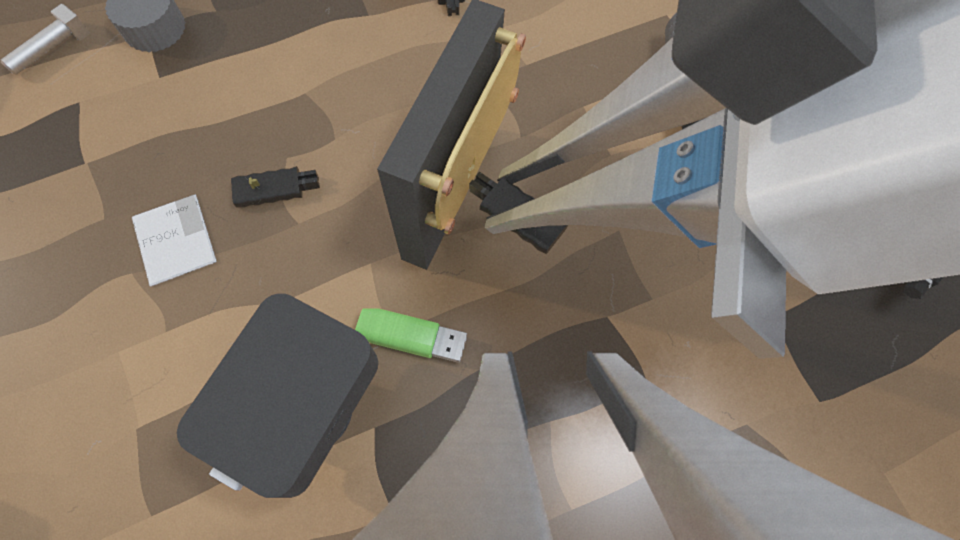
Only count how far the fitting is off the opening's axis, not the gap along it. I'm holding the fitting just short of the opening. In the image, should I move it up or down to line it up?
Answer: up

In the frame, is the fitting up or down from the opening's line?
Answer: It's down from the line in the frame.

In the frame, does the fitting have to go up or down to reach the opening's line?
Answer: It has to go up in the frame.

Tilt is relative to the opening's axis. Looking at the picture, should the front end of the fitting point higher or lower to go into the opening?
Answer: lower

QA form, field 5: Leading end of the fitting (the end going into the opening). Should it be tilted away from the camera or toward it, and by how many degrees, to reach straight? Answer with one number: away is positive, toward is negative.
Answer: -7°

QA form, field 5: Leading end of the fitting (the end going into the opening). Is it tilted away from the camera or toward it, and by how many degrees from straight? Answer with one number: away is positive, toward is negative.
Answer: 7°

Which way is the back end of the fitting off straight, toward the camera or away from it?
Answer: Toward the camera, by 7°.
